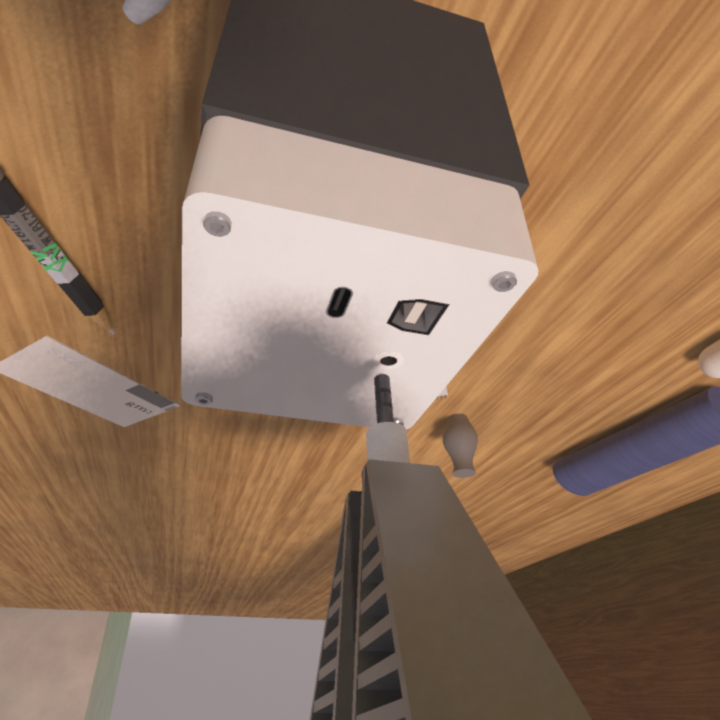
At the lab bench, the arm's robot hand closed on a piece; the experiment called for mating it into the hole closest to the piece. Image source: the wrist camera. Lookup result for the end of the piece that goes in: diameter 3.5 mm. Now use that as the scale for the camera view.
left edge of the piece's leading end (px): [376, 377]
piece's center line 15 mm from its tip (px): [386, 437]
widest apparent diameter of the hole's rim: 18 px
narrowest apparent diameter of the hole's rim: 10 px
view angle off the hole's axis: 57°
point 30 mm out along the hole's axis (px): [394, 490]
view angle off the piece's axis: 54°
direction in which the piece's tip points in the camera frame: [-0.03, -0.78, 0.62]
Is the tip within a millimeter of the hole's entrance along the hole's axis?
no
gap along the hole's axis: 4.9 mm
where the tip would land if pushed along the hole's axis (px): [381, 358]
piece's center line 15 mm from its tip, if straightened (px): [383, 440]
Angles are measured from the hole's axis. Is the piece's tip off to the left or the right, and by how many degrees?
The left, 2°
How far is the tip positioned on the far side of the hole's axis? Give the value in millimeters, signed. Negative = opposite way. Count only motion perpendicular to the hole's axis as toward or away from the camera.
-1.3
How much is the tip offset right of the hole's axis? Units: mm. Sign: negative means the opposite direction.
-1.7
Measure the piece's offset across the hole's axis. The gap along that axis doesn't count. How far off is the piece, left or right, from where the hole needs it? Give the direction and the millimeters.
1.7 mm left
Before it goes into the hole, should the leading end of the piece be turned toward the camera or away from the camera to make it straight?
toward
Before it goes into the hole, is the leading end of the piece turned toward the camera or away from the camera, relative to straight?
away
